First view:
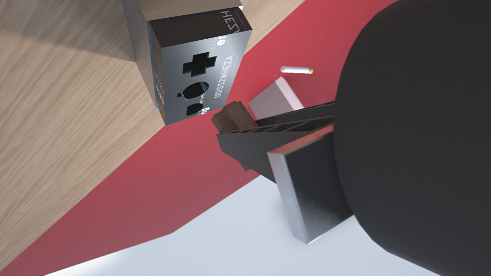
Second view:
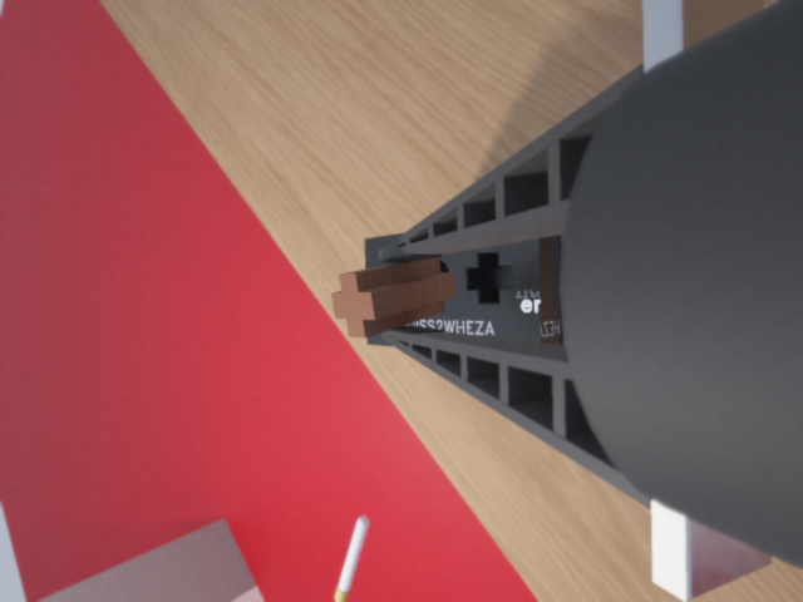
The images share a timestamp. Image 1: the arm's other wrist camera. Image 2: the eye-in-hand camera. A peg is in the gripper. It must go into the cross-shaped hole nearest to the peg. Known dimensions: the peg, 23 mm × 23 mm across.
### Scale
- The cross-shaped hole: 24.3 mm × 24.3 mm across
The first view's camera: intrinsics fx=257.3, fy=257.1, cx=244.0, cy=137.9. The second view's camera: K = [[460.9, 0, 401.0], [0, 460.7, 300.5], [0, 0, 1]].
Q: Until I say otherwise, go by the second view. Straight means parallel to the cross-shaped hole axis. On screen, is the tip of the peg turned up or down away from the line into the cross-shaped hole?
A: up

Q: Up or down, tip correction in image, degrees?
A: Down 10°

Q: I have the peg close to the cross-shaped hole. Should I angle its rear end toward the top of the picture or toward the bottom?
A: Top

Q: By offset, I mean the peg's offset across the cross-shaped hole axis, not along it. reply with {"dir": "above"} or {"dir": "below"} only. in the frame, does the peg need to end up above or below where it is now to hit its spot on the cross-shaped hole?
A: {"dir": "above"}

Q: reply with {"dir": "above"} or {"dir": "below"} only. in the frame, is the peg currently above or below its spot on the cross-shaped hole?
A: {"dir": "below"}

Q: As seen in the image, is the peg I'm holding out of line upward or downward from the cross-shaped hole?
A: downward

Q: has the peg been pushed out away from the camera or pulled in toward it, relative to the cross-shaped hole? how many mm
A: pushed out away from the camera, 2 mm

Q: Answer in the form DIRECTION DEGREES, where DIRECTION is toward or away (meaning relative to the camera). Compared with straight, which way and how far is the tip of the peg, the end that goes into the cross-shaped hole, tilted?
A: toward 3

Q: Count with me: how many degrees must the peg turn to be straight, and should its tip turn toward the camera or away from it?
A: 3 degrees, away from the camera.
